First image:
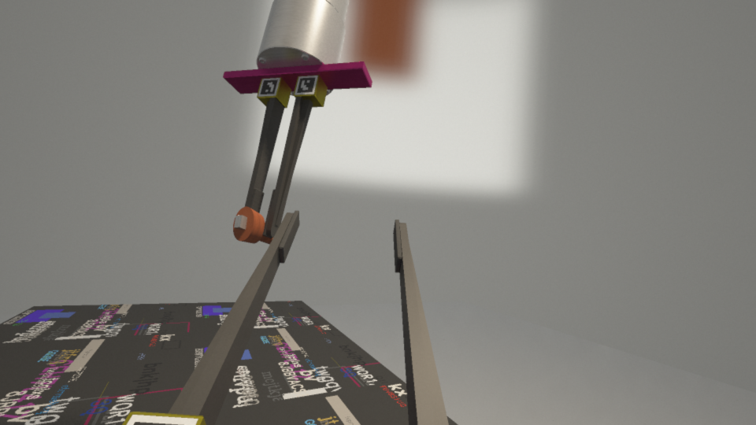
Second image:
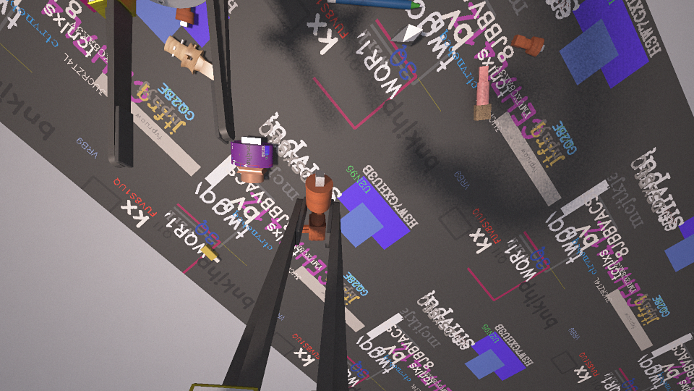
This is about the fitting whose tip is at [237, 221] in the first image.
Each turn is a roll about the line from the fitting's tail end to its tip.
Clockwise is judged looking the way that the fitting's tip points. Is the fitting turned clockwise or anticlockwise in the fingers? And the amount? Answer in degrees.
7.3 degrees clockwise
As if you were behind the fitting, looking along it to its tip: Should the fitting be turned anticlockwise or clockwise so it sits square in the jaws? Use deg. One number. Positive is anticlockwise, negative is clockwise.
7.3
